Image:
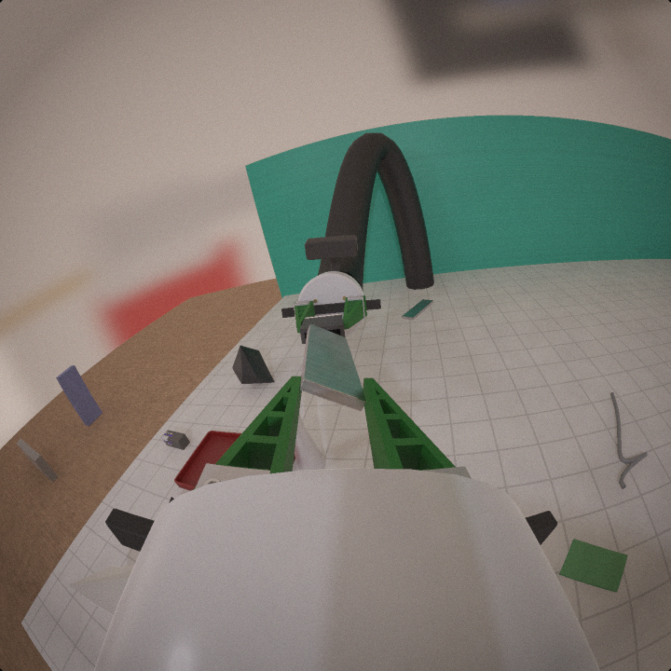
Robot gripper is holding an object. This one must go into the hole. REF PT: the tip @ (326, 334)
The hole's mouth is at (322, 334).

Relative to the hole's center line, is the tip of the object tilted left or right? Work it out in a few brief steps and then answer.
Tip at (326, 334)
50 mm back along its center line: (329, 356)
If it were straight, that would be at (325, 356)
The difference has a component of 3.4 px right
At about 1.74 px/mm, that's 3.4 / 1.74 = 2.0 mm
Its tail end leans asin(2.0 / 50) = 2° that way, so its tip points left
Answer: Left
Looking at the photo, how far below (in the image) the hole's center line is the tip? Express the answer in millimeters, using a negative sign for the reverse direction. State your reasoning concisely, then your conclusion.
Tip at (326, 334), hole at (322, 334)
Gap along the axis ≈ 18.9 mm
Pushed straight in, it lands at (327, 327)
Its miss has a component of 6.4 px toward the top of the picture
Scale that way ≈ 1.21 px/mm
Offset = 6.4 / 1.21 = 5.3 mm
Answer: -5.3
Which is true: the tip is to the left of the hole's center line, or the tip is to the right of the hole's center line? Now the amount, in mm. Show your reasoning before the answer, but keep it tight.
Tip at (326, 334), hole at (322, 334)
Gap along the axis ≈ 18.9 mm
Pushed straight in, it lands at (327, 327)
Its miss has a component of 4.6 px right
Scale that way ≈ 1.25 px/mm
Offset = 4.6 / 1.25 = 3.7 mm
Answer: Right, 3.7 mm
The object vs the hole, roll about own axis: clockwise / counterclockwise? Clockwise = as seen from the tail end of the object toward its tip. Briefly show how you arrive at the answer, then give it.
Across its tip, its midline runs from (308, 326) to (344, 341)
Matched to the hole, that would run from (307, 336) to (346, 331)
So it's rolled about 29° clockwise
Answer: Clockwise
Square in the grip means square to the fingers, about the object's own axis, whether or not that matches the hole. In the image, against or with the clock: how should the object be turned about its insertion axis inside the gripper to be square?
against the clock
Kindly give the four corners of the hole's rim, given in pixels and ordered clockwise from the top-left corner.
(304, 332), (340, 328), (340, 336), (305, 339)
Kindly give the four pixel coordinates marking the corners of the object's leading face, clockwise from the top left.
(310, 323), (346, 337), (343, 344), (307, 330)
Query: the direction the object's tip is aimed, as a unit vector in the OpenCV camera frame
[-0.06, -0.26, 0.96]
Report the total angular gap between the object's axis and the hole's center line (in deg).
2°
